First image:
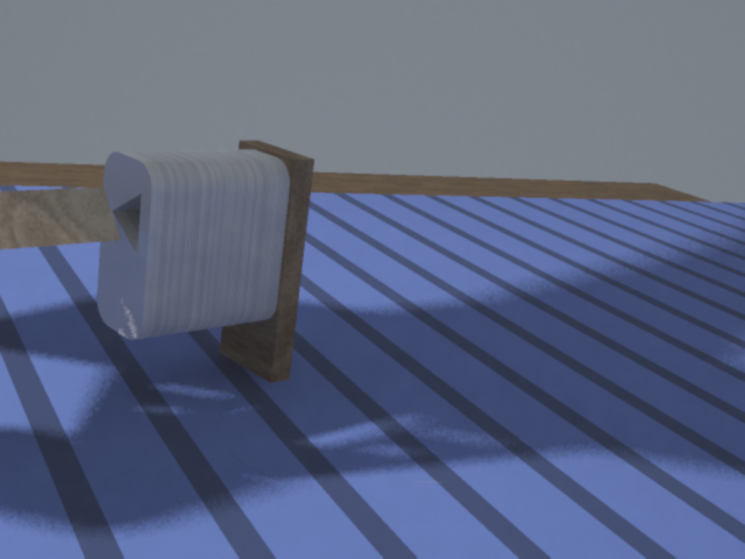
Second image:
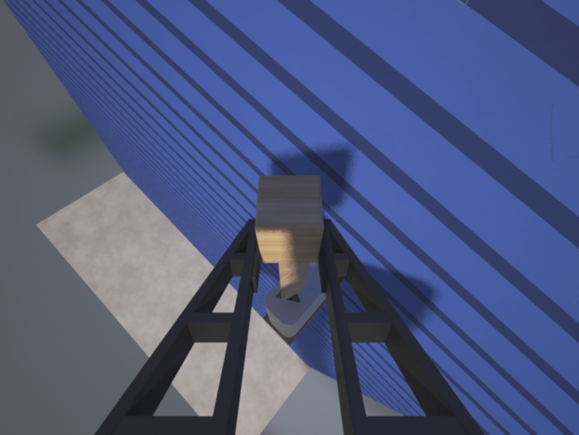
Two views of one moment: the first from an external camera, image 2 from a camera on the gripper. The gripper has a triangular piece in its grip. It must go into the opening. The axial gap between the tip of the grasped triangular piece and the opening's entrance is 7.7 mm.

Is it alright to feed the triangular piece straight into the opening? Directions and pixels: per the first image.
Not yet. Twist the triangular piece 42° clockwise, as seen from its back end. Then guide it straight in.
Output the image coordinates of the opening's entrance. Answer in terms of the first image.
(130, 219)
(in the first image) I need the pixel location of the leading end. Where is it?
(105, 221)
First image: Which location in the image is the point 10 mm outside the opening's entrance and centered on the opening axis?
(97, 221)
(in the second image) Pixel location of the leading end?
(289, 289)
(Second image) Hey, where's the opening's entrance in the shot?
(289, 292)
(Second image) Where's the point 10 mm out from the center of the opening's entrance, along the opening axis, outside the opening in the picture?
(289, 287)
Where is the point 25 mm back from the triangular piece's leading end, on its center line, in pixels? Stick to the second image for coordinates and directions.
(289, 275)
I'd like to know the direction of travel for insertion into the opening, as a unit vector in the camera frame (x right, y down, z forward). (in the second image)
[0.00, 0.54, 0.84]
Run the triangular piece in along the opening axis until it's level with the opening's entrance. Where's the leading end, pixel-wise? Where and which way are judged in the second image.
(289, 292)
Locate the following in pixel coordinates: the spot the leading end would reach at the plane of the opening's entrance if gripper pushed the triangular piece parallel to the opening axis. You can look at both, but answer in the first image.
(129, 219)
